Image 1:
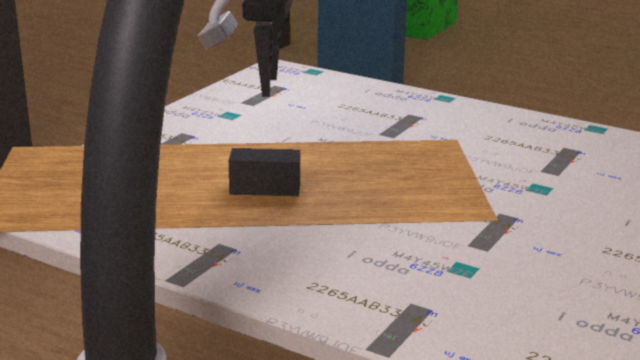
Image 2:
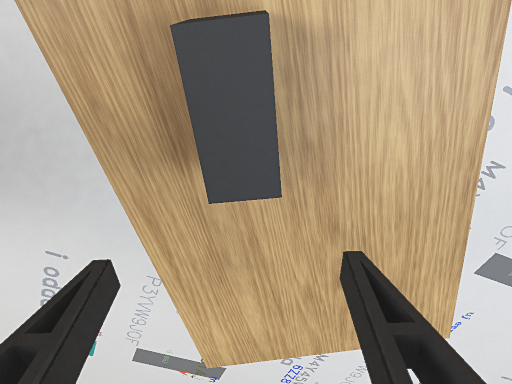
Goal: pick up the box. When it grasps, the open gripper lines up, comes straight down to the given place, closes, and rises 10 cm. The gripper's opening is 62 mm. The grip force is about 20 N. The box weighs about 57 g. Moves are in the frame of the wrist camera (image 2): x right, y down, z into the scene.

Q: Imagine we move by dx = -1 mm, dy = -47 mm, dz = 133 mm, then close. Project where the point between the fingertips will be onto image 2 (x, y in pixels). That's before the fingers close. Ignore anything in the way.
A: (243, 155)

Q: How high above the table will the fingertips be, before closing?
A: 12 mm

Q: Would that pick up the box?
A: Yes
